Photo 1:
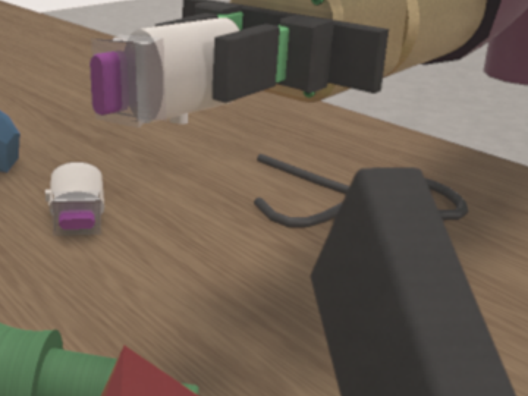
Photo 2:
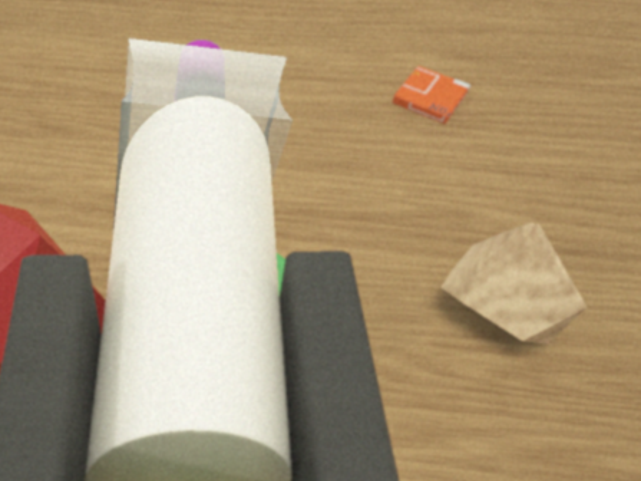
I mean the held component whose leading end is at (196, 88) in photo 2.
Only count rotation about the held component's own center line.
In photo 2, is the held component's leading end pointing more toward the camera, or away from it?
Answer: Away

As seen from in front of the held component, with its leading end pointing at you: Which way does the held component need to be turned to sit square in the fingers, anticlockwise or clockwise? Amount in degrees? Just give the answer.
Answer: Clockwise, 7°

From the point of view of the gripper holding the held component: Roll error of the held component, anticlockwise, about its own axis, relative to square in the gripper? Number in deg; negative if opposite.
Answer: -7
